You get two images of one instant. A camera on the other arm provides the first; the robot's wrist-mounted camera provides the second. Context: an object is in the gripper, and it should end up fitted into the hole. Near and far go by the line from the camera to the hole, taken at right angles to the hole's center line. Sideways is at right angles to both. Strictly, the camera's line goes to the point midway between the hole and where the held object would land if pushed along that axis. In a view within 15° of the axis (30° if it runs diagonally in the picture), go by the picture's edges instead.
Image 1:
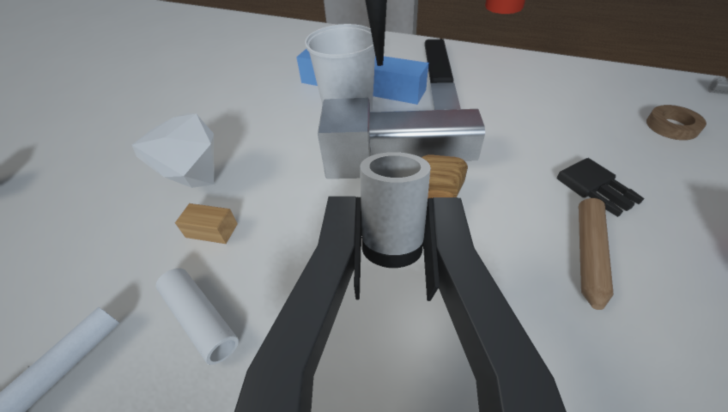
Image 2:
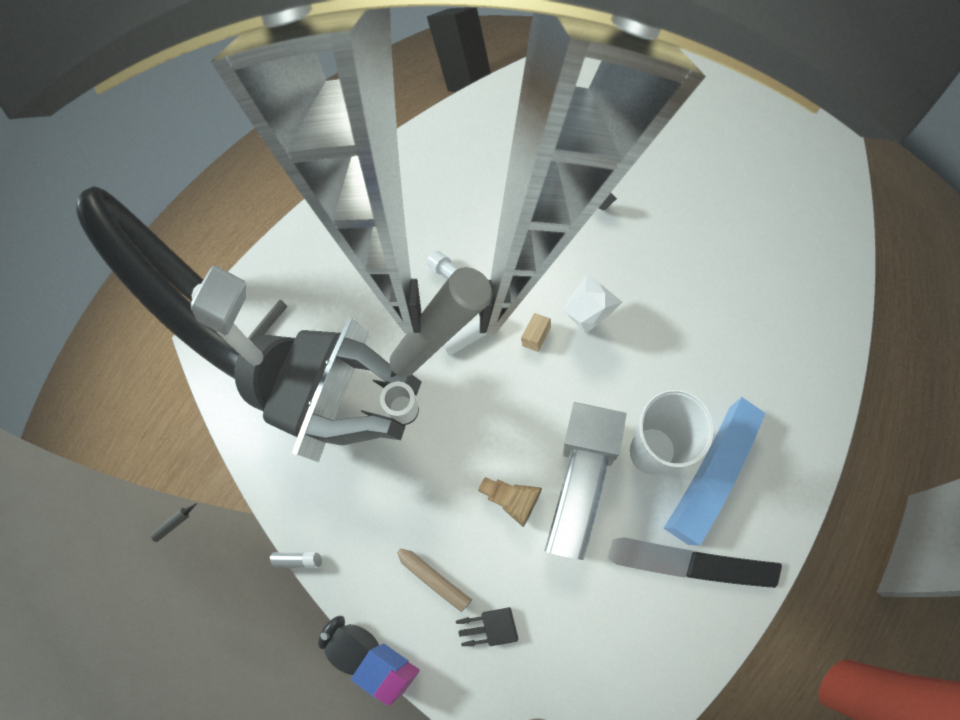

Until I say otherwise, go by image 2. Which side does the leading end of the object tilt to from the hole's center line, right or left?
left
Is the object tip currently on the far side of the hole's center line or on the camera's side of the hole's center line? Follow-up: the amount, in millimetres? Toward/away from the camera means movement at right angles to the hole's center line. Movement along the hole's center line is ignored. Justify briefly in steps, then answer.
Image 2: leading end at [391, 375], hole at [397, 398]
Image 1: leading end at [380, 65], hole at [395, 166]
Let g be the gap along the axis, d the offset away from image 2's camera, and s the offset to the right in image 2
s ≈ 2.8 mm
In image 2 it looks 12.0 mm out along the axis: 0.28 g + 0.96 d - 0.02 s = 12.0
In image 1 it looks 25.7 mm out along the axis: 0.9 g - 0.33 d + 0.27 s = 25.7
Solving: g = 29.2 mm, d = 4.0 mm
So: far side, 4.0 mm
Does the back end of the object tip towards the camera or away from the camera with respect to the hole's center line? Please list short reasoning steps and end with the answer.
Leading end at [391, 375]
50 mm back along its center line: [418, 346]
If it were straight, that would be at [374, 337]
The difference has a component of 23.2 px towards the camera
At about 2.24 px/mm, that's 23.2 / 2.24 = 10.4 mm
Its back end leans asin(10.4 / 50) = 12° that way, so its leading end points away from the camera
So: towards
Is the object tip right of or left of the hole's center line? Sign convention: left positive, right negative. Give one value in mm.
-2.8
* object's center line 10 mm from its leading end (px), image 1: [377, 23]
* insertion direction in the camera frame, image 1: [0.01, 0.85, 0.53]
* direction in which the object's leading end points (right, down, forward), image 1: [0.07, 0.98, 0.19]
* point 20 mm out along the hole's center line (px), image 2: [392, 389]
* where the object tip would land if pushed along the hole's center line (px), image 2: [398, 390]
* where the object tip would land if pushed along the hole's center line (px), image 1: [379, 167]
